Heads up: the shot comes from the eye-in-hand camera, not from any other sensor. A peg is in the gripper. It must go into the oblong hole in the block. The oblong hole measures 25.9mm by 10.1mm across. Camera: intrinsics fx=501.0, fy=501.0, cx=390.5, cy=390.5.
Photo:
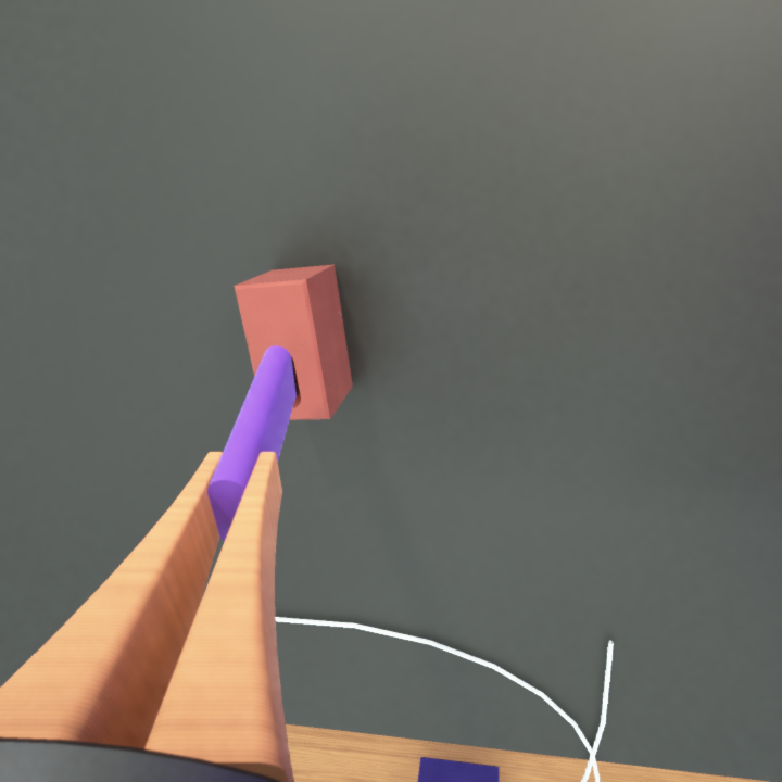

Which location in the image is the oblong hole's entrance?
(286, 380)
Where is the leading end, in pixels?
(280, 376)
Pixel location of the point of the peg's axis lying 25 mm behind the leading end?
(266, 416)
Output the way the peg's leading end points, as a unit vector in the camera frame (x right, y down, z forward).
[0.00, -0.56, 0.83]
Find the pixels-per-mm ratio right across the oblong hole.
2.3
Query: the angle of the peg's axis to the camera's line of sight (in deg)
34 degrees
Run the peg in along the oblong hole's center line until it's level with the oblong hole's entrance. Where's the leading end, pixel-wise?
(298, 359)
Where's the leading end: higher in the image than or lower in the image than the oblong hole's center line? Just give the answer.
Higher
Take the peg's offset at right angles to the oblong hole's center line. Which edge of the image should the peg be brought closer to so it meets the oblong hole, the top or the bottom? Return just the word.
bottom
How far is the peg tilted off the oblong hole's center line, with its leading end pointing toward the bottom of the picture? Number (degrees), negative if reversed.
-11
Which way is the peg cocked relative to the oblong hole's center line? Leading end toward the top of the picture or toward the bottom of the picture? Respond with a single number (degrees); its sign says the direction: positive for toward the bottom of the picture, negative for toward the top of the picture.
-11
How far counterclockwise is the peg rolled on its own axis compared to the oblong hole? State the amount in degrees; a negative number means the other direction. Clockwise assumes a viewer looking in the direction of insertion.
-8
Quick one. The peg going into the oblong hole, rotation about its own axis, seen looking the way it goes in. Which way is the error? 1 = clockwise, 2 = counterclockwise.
1
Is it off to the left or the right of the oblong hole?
right
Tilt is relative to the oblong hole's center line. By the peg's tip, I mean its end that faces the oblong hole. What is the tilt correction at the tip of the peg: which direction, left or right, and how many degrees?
Right, 10°
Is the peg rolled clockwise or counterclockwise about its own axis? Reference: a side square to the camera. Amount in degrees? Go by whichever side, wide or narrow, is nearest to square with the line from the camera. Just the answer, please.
Counterclockwise, 22 degrees
